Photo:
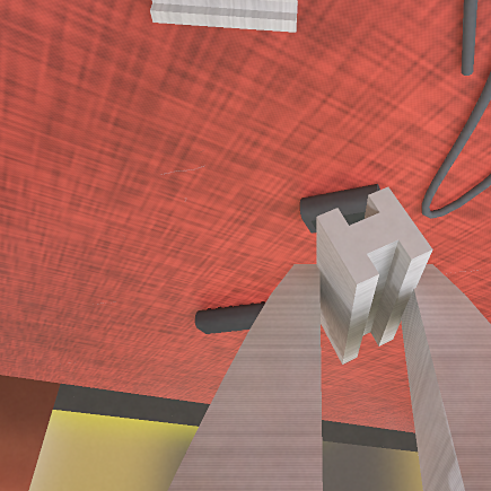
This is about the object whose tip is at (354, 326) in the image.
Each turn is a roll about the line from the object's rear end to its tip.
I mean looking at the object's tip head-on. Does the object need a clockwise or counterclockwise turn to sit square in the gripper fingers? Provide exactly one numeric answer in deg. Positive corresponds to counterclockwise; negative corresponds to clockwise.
+26
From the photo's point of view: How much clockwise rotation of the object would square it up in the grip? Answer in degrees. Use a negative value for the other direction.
+26
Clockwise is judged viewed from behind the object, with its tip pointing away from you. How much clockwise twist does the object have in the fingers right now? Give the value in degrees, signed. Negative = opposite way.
-26
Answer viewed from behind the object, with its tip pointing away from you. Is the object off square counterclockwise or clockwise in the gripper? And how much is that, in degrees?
counterclockwise, 26 degrees
